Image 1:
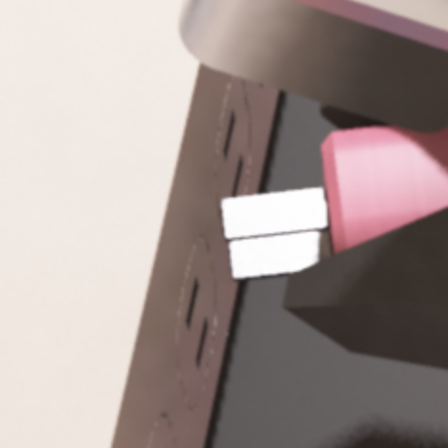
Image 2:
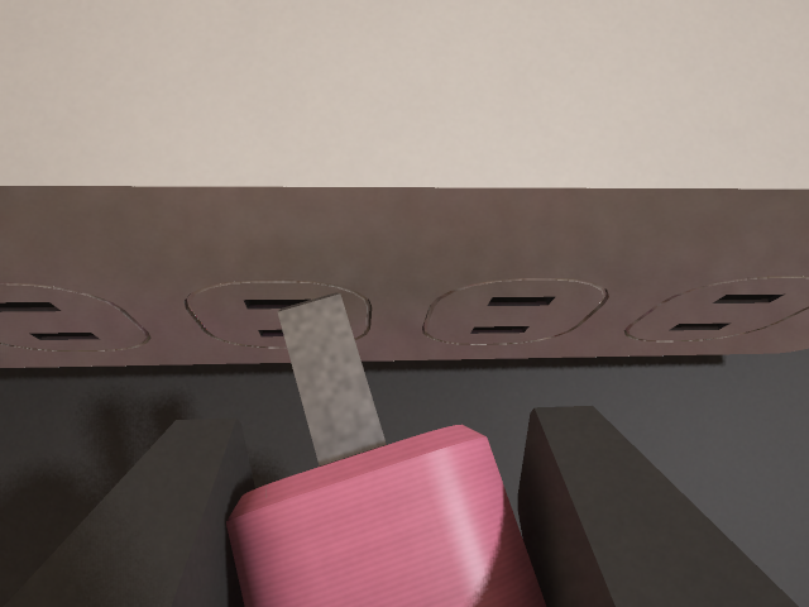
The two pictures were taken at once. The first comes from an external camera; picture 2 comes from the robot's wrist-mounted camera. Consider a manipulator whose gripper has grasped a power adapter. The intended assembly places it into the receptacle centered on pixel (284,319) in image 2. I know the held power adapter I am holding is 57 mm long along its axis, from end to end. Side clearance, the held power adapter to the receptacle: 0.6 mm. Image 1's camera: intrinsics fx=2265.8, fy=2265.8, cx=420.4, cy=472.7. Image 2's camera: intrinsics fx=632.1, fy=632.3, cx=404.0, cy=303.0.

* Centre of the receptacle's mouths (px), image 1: [197, 323]
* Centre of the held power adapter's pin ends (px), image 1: [226, 242]
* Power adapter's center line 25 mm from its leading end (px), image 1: [391, 222]
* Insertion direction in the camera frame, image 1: [-0.99, -0.12, 0.09]
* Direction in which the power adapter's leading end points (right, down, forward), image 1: [-0.99, 0.12, -0.04]
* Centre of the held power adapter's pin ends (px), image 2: [316, 319]
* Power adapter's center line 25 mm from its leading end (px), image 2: [384, 557]
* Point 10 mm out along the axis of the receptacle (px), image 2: [282, 392]
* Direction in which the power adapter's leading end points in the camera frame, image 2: [-0.30, -0.91, 0.28]
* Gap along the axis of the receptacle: 6 mm
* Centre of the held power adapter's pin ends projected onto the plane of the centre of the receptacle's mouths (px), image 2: [316, 271]
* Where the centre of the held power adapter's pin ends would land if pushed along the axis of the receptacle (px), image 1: [190, 237]

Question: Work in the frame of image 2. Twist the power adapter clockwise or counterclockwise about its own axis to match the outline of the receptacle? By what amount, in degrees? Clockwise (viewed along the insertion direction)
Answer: Clockwise, 3°

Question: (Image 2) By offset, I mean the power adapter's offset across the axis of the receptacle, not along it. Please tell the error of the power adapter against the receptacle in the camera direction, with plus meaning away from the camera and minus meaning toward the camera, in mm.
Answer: -18 mm

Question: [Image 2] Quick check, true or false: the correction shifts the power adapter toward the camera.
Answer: False

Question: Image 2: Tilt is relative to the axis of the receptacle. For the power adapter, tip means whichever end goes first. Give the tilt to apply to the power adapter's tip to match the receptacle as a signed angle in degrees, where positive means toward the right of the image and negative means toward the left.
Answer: +16°

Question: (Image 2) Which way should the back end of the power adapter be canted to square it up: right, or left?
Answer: It should be canted left.
